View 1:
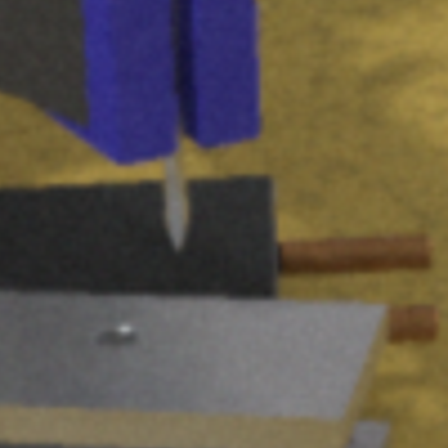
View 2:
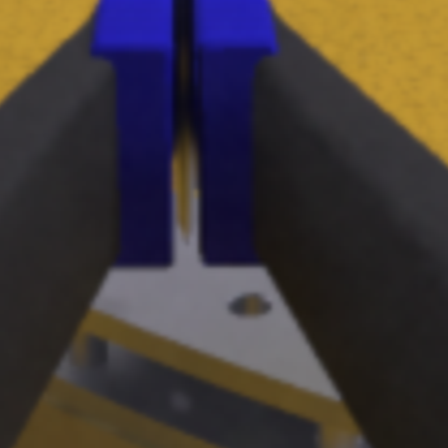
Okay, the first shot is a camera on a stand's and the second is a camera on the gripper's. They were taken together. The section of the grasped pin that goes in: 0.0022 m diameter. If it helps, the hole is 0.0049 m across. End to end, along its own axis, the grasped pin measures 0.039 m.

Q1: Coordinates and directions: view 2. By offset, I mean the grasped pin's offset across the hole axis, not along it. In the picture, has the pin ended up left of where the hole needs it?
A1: Yes
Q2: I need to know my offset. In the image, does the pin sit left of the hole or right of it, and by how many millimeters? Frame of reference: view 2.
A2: Left of it, 7.0 mm
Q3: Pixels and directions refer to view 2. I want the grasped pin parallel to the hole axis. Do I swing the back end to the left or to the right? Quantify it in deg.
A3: 0 degrees
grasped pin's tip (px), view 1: [178, 249]
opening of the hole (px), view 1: [116, 336]
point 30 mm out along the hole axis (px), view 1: [102, 56]
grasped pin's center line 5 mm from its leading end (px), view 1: [176, 203]
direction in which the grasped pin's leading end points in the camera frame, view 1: [0.07, 0.93, 0.37]
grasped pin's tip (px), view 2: [187, 244]
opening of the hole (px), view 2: [249, 305]
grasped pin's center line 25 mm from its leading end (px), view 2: [183, 43]
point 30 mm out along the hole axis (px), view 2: [250, 72]
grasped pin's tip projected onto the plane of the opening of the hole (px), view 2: [187, 303]
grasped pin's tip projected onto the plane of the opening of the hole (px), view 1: [181, 324]
